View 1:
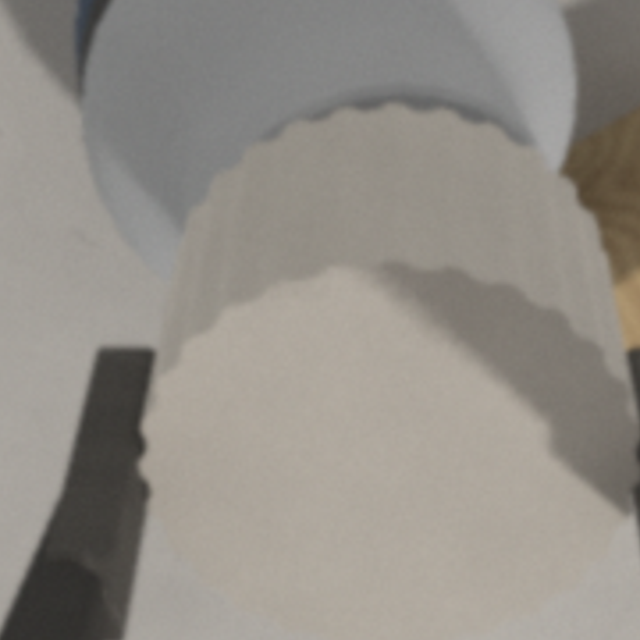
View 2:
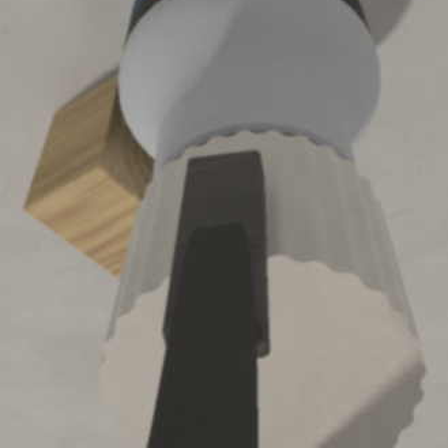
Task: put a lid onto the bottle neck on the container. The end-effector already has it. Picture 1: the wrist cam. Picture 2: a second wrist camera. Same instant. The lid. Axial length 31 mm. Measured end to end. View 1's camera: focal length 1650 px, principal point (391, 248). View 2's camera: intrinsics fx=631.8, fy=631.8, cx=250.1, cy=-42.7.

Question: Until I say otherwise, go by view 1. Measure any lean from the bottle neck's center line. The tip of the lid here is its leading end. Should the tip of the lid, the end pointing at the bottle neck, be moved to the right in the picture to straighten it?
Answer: No
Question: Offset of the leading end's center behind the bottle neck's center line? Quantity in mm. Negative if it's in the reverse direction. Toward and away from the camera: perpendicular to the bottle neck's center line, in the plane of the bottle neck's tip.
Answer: -1
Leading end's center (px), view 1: (391, 296)
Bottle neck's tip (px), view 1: (386, 255)
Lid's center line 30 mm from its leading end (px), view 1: (391, 464)
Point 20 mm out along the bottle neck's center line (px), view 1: (421, 349)
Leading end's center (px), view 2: (259, 238)
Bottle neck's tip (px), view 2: (256, 203)
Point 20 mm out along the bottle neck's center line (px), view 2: (260, 291)
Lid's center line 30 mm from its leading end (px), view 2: (262, 378)
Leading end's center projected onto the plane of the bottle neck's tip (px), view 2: (257, 199)
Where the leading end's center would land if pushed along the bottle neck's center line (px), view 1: (375, 253)
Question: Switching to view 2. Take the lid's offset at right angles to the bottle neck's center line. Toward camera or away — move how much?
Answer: 1 mm away from the camera.
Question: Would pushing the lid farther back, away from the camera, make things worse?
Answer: No
